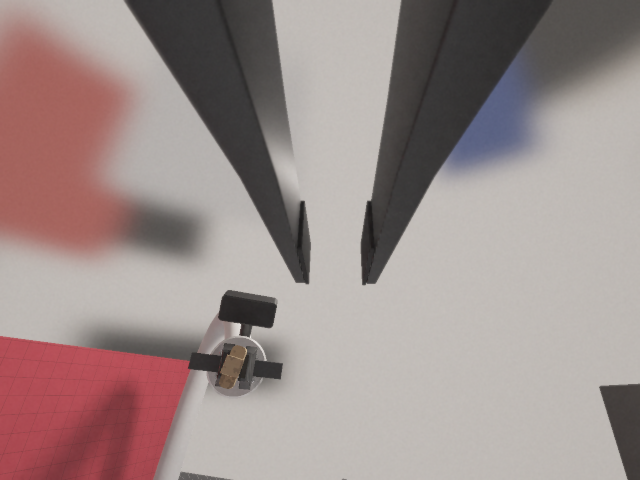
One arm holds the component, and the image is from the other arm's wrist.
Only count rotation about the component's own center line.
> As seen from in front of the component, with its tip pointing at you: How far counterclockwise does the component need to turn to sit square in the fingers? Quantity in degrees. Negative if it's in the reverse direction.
+11
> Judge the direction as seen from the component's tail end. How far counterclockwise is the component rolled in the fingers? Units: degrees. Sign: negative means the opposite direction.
+11
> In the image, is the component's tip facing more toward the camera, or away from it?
Toward
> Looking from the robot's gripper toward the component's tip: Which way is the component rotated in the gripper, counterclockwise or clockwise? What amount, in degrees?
11 degrees counterclockwise
